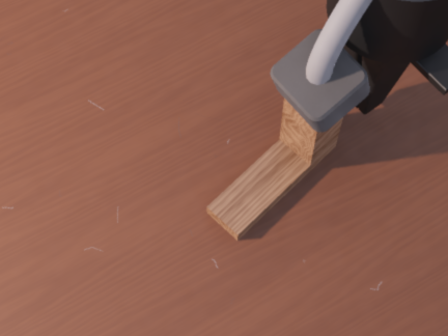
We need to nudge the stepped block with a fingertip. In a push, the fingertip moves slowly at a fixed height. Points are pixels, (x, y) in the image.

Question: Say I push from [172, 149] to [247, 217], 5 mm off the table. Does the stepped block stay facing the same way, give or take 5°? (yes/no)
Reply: no
